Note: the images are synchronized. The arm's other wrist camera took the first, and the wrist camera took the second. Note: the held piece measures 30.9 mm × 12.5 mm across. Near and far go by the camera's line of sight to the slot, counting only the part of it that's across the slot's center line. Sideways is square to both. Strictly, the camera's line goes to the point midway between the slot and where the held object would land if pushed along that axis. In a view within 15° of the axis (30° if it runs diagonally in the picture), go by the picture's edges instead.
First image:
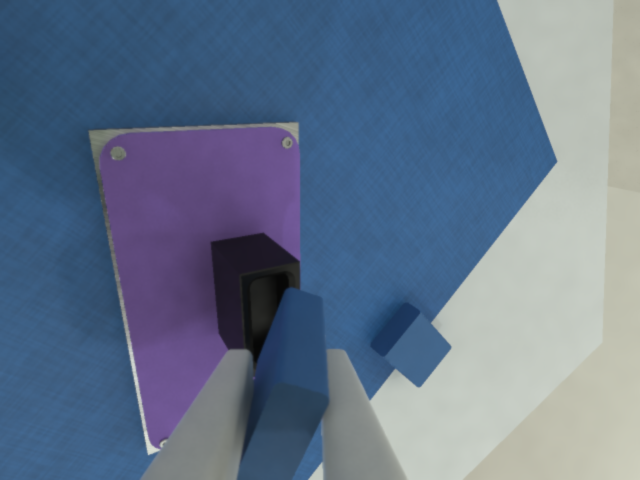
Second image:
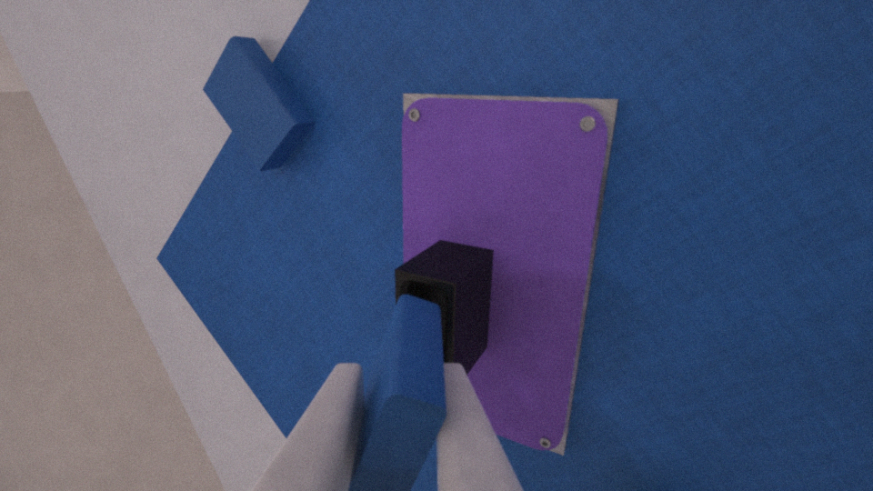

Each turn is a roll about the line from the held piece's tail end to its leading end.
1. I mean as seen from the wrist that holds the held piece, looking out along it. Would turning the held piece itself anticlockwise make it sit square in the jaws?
Yes

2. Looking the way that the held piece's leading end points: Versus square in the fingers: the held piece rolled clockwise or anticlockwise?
Clockwise

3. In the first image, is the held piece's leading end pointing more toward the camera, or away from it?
Away

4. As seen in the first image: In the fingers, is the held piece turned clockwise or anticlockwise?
Clockwise
